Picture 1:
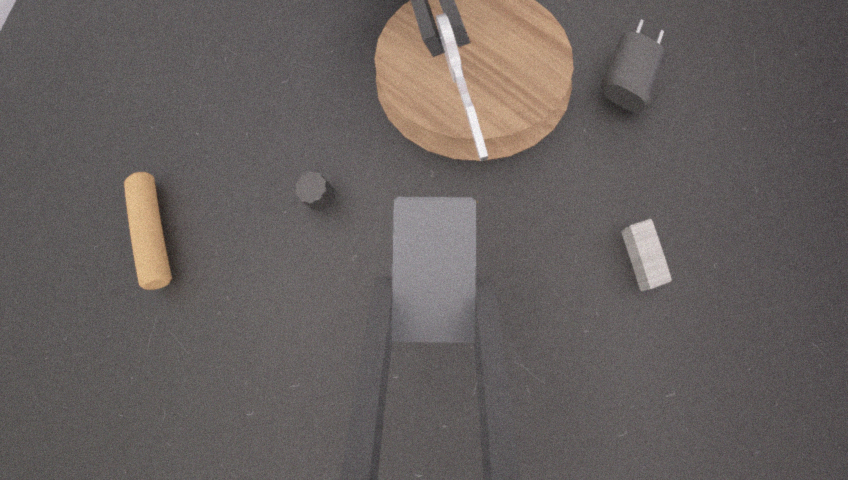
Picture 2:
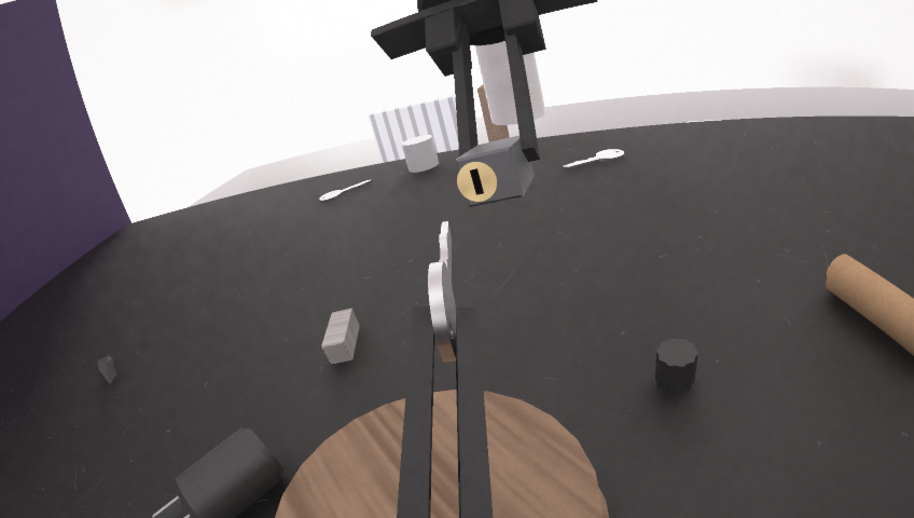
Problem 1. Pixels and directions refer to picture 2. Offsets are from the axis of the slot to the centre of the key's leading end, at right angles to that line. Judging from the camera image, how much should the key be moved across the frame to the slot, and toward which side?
7.2 mm toward the right
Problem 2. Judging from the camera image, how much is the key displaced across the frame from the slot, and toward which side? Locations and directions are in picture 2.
7.2 mm toward the left
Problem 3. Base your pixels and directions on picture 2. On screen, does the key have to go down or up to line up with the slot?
Up
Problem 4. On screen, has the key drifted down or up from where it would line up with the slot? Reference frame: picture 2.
Down
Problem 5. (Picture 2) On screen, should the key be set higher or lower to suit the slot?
higher
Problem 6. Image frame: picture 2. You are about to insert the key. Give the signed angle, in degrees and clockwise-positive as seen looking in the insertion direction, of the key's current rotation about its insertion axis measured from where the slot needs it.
+7°
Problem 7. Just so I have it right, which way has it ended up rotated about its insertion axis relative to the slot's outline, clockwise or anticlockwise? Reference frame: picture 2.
Clockwise
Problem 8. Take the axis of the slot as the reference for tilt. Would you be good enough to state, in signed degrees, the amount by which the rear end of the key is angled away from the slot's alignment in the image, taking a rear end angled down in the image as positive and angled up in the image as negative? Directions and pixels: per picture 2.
+10°
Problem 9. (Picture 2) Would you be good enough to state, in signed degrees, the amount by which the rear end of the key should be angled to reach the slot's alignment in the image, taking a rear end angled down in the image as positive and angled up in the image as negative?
-10°
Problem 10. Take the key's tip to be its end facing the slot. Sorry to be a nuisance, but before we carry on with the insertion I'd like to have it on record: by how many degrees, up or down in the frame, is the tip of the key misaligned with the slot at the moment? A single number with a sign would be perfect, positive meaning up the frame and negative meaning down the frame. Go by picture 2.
+10°
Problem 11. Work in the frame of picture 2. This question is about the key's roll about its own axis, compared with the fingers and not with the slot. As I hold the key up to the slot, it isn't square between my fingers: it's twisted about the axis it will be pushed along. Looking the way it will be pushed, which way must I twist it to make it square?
Clockwise
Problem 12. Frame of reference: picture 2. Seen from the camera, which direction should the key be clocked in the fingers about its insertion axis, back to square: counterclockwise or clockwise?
clockwise
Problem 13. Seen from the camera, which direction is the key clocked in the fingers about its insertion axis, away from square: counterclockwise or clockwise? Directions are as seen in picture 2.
counterclockwise
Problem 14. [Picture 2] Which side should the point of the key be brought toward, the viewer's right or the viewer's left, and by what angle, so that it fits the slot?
The viewer's right, 16°
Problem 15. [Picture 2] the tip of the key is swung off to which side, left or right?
left
